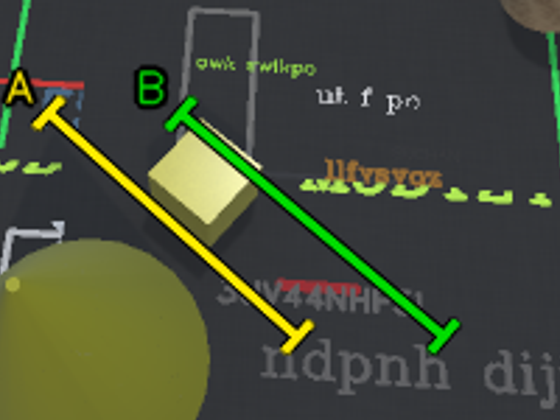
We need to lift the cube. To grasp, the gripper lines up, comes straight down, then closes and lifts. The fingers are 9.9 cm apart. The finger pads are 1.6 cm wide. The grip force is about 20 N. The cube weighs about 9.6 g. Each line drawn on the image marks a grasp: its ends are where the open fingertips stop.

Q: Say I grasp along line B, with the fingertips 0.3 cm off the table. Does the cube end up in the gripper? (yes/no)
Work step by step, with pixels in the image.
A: Open fingertips: (180, 113) and (443, 336)
Way in: clear.
The fingers overlap it by 1.9 cm from their tips.
They meet a corner or a slope.
That's too steep for friction to hold.
Answer: no
